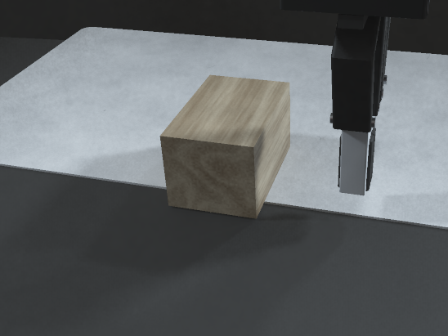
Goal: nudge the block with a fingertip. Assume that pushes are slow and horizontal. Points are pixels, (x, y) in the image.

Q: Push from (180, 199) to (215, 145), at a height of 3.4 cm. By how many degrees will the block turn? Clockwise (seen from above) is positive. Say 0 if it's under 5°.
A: 0
